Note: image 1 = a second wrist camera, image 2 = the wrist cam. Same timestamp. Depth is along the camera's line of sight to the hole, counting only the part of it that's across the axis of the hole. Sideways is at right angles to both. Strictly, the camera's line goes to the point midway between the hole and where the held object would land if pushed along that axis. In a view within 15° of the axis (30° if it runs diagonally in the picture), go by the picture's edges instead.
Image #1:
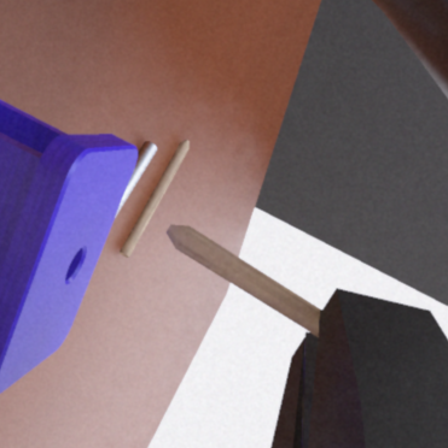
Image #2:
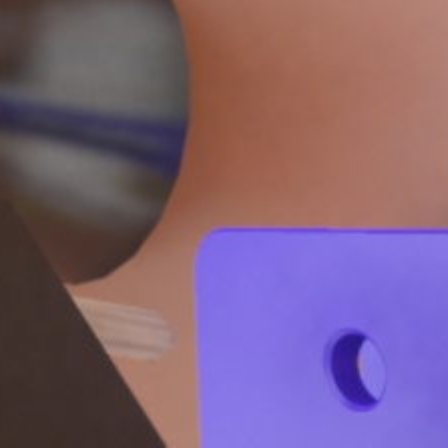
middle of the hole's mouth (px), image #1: (76, 265)
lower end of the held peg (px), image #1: (168, 228)
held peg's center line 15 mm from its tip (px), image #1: (253, 281)
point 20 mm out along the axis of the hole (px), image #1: (195, 324)
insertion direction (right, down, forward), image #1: [-0.89, -0.44, -0.09]
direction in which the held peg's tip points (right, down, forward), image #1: [-0.83, -0.50, -0.24]
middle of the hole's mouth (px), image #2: (353, 369)
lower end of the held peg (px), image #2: (169, 338)
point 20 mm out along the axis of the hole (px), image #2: (173, 372)
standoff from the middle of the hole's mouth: 10 mm
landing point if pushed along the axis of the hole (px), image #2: (253, 338)
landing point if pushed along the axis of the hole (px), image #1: (105, 196)
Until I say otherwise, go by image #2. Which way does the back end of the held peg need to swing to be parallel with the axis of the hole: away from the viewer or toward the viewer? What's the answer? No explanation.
away
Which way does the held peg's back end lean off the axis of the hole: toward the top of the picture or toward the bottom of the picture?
up
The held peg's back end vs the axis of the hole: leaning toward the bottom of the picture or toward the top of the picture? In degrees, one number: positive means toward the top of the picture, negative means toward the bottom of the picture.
6
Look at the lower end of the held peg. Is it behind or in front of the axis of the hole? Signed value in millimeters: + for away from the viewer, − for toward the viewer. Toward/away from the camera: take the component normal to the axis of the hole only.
11
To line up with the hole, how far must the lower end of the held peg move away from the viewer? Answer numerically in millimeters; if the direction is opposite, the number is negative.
-11
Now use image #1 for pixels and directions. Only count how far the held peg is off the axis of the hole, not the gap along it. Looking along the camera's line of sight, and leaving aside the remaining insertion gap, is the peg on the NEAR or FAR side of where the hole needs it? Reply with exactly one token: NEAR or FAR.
NEAR
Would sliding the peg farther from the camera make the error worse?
No
